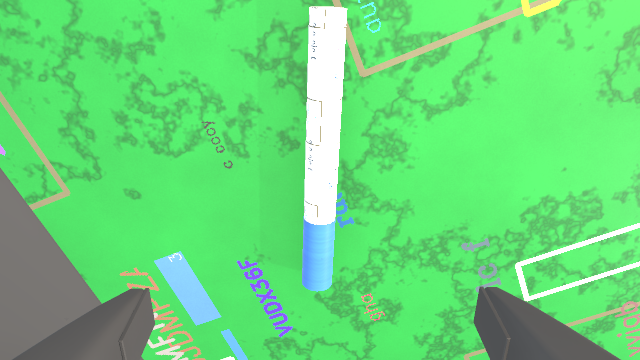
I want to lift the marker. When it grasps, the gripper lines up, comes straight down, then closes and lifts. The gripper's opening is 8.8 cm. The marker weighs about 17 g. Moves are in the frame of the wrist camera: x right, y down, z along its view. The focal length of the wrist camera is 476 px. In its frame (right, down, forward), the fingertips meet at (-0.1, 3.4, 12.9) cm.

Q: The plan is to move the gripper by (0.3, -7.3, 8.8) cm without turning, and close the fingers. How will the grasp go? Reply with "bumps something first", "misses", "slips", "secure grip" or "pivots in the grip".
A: secure grip
